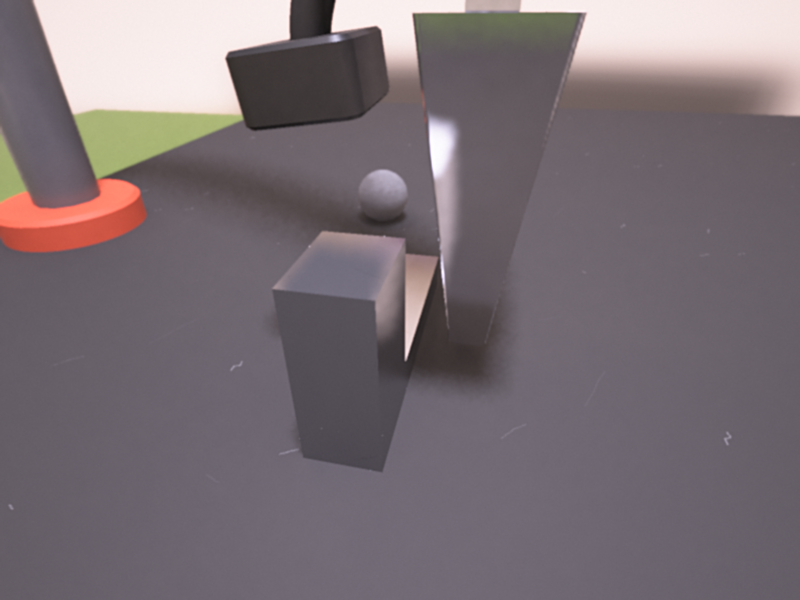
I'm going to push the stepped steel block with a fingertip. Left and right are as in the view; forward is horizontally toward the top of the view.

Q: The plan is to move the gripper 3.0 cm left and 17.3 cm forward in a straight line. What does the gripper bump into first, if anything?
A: The stepped steel block
